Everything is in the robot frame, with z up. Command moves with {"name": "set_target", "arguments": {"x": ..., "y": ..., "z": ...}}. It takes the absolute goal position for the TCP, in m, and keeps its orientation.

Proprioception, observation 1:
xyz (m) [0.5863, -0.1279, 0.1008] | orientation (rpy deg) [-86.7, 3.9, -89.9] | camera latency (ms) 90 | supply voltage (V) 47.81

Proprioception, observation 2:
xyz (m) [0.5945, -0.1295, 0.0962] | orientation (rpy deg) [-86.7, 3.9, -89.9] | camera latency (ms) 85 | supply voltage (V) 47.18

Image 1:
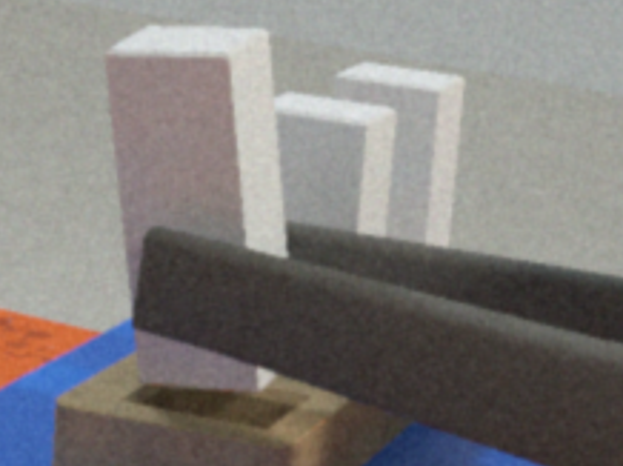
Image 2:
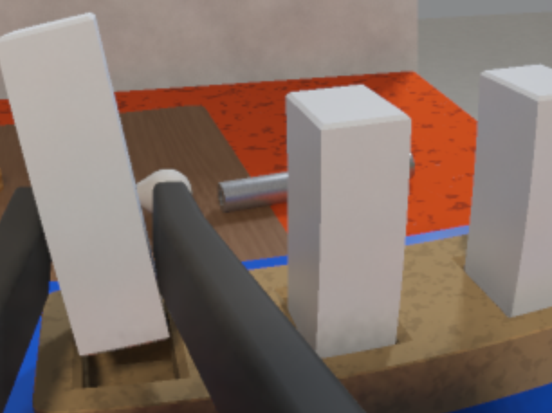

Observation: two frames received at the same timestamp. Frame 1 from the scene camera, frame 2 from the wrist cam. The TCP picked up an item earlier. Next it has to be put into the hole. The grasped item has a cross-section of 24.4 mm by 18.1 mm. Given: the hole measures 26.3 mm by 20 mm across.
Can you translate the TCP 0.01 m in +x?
{"name": "set_target", "arguments": {"x": 0.6045, "y": -0.1295, "z": 0.0962}}

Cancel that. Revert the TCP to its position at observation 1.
{"name": "set_target", "arguments": {"x": 0.5863, "y": -0.1279, "z": 0.1008}}
